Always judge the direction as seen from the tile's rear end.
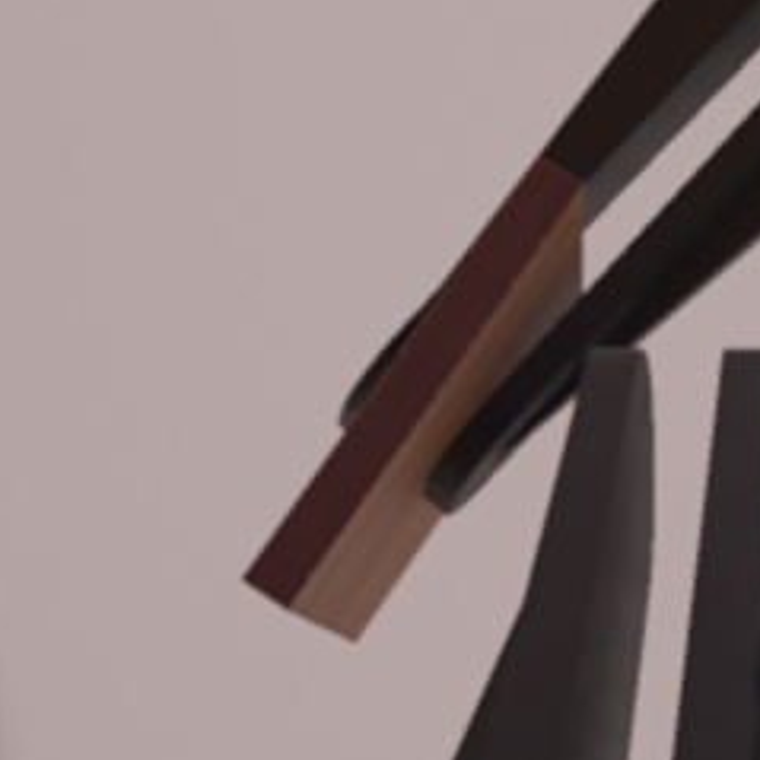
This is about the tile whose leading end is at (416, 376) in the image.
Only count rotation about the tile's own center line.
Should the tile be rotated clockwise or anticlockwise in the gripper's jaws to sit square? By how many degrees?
anticlockwise, 6°
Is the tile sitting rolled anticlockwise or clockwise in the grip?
clockwise
